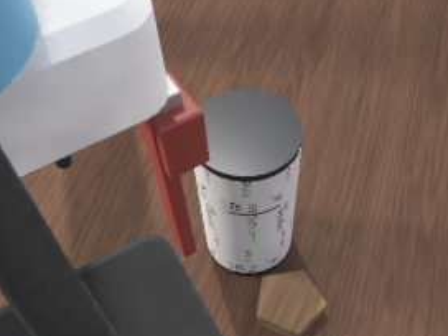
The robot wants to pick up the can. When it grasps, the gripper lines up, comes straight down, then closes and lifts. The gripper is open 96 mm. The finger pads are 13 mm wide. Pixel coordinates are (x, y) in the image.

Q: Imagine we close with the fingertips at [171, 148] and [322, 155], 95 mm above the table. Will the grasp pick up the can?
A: Yes
